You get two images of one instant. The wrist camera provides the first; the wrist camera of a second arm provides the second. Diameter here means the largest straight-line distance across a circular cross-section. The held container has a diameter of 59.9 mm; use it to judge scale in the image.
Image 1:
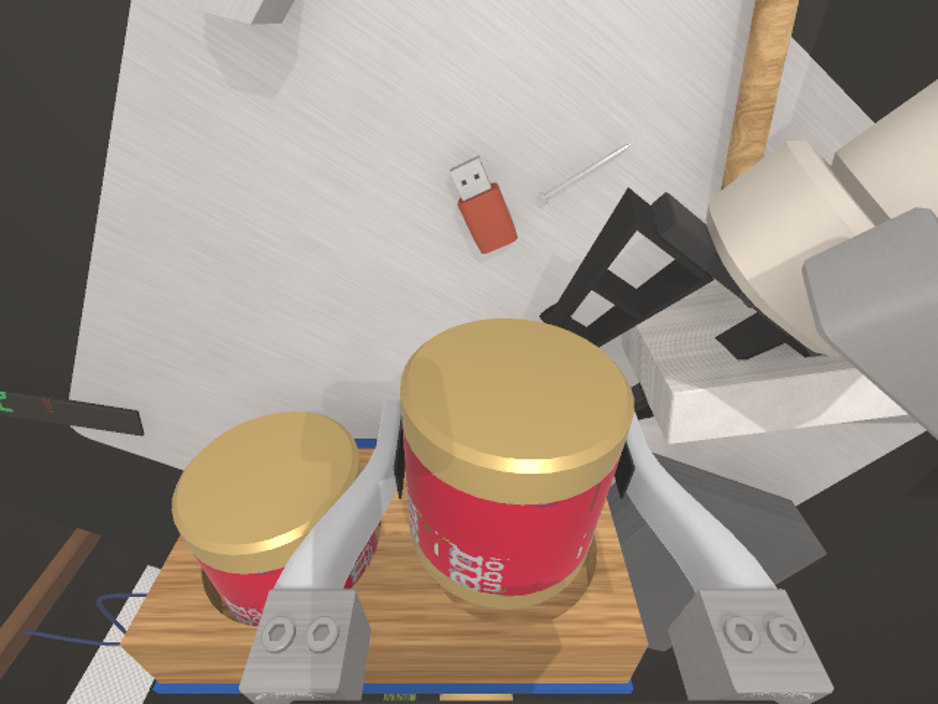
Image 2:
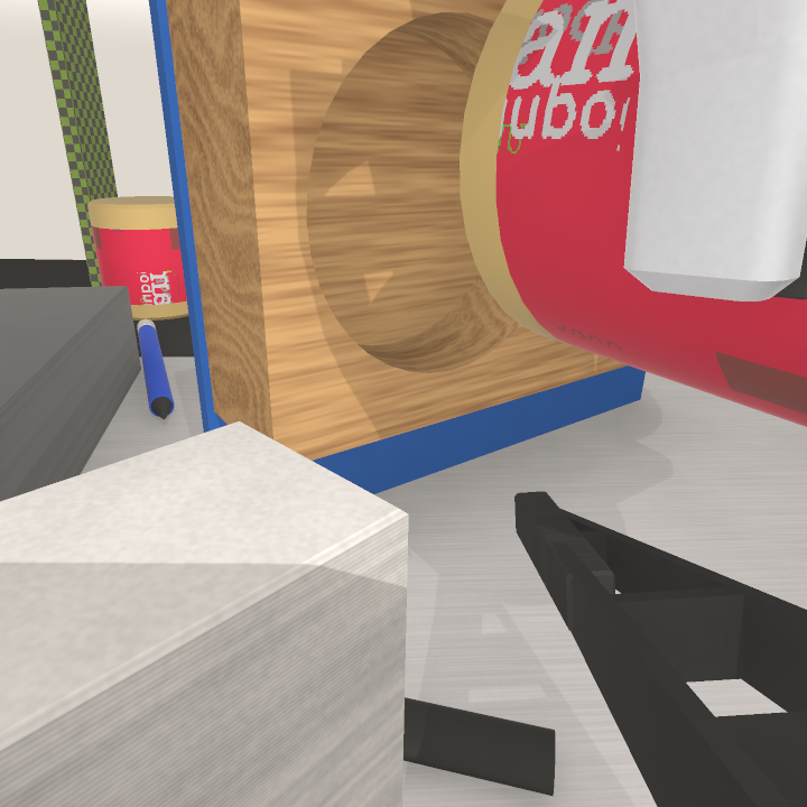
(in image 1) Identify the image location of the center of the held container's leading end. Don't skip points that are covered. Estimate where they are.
[498, 519]
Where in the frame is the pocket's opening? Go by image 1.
[510, 535]
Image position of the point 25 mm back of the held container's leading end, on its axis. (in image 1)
[504, 471]
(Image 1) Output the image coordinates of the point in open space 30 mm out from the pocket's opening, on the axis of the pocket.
[514, 487]
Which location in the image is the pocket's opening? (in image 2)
[458, 211]
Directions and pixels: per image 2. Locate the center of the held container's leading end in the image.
[596, 156]
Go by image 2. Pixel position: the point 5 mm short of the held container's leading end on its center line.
[621, 157]
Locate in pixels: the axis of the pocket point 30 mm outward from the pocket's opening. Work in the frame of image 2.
[580, 228]
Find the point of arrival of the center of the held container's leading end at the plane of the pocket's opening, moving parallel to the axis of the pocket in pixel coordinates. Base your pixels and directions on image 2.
[484, 153]
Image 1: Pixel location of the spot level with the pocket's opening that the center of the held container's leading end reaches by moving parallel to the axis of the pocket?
[496, 561]
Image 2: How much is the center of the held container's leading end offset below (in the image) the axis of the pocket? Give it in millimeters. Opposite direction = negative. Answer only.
-11.1
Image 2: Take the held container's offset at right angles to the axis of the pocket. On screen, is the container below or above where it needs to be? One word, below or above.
above
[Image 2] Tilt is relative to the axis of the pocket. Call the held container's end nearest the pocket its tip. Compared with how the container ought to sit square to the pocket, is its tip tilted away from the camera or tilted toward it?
Away from the camera
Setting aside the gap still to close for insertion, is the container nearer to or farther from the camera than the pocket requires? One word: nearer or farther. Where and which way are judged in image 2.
farther
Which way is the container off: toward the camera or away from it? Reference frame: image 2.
Away from the camera, 5.2 mm.
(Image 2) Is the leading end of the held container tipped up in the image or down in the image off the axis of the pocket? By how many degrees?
0 degrees
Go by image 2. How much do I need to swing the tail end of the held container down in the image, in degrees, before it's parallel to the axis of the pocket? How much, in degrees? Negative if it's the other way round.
0
